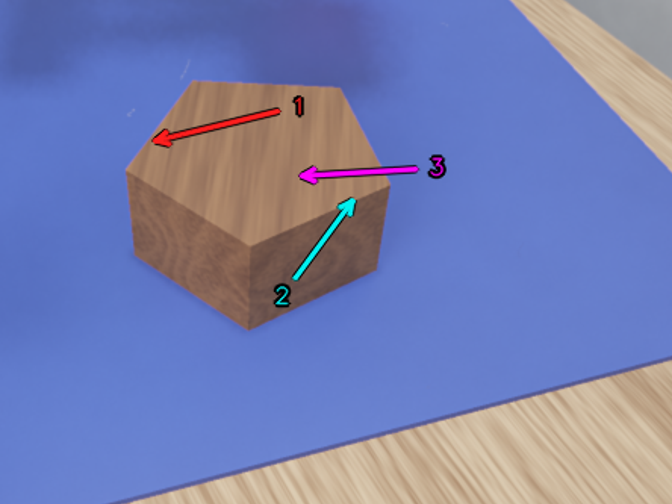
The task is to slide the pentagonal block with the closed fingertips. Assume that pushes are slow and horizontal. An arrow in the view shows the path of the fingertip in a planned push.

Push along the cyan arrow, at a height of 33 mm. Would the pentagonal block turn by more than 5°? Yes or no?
Yes
